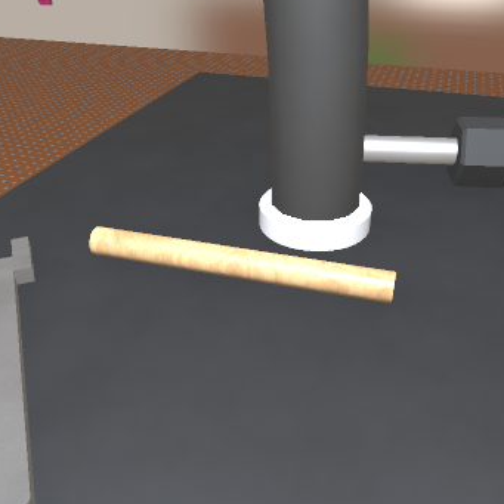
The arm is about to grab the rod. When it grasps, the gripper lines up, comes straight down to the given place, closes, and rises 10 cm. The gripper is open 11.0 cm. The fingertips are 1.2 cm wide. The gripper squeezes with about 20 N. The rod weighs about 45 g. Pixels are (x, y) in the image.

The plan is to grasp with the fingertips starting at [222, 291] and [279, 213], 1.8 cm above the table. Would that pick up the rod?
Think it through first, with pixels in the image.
Way in: clear.
The fingers overlap it by 0.3 cm from their tips.
They meet a corner or a slope.
That's too steep for friction to hold.
Answer: No
